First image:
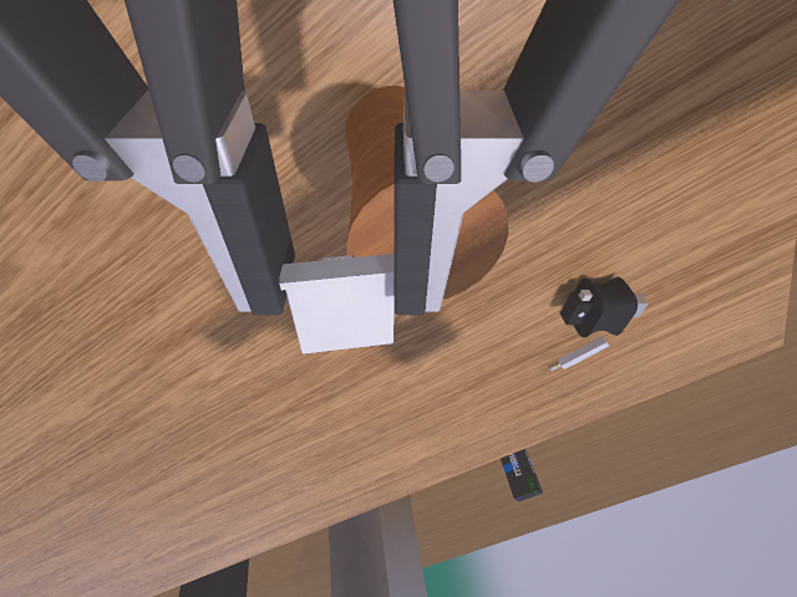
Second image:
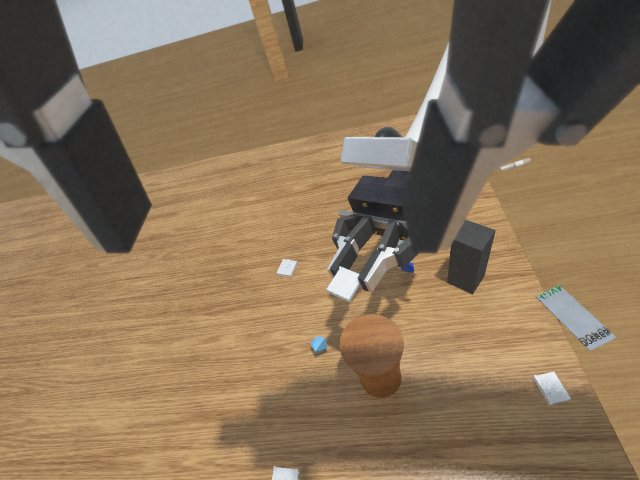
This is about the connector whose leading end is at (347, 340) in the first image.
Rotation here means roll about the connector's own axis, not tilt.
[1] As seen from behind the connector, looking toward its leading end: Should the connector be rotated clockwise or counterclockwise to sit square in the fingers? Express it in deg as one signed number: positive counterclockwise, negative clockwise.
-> -9
